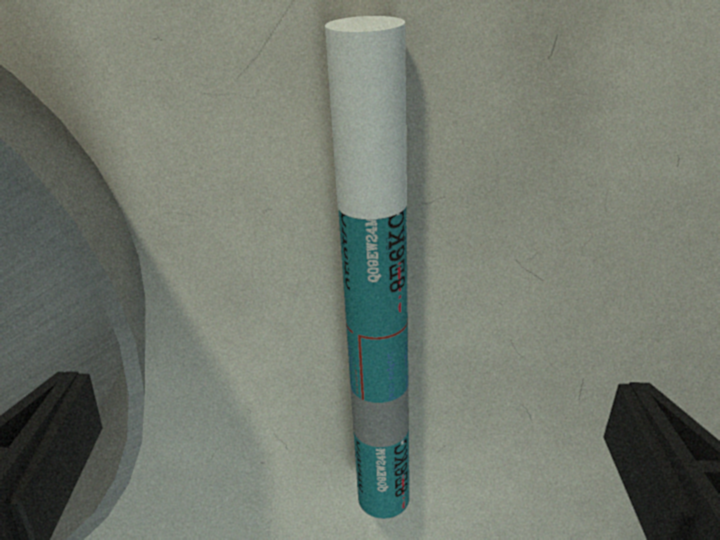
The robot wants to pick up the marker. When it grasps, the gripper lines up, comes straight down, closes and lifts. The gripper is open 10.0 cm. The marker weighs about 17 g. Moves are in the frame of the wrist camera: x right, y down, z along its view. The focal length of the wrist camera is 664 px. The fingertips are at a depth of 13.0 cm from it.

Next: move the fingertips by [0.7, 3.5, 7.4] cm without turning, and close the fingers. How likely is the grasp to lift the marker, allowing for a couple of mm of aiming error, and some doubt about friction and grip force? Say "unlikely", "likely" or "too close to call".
likely
